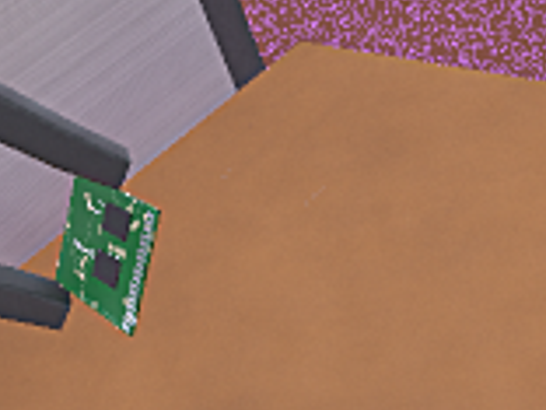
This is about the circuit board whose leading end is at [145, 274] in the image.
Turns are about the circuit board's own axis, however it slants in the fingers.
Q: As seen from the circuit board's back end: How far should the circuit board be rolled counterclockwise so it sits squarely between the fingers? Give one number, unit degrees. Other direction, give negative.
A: +5
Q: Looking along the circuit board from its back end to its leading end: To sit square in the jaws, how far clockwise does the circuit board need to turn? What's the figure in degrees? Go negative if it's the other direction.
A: -5
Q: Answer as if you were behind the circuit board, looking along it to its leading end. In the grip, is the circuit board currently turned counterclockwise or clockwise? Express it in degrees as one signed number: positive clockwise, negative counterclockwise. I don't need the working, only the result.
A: +5
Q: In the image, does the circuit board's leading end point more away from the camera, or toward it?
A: Toward
